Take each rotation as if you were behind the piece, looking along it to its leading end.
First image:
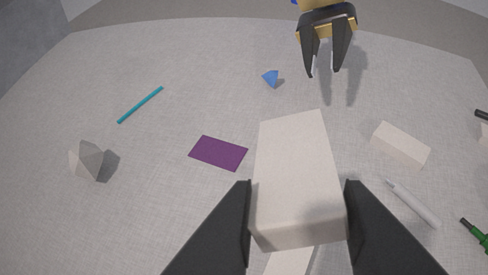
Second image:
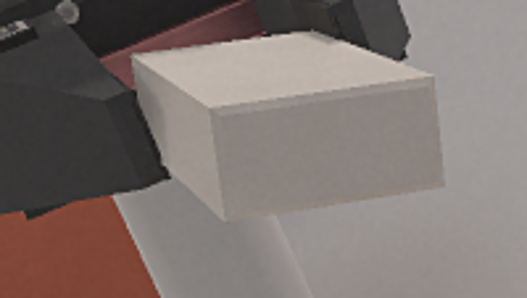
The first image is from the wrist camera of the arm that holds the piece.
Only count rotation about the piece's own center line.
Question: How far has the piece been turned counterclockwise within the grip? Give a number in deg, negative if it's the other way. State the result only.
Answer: 15
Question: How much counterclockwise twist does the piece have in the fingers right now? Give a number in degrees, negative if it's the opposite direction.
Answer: 15
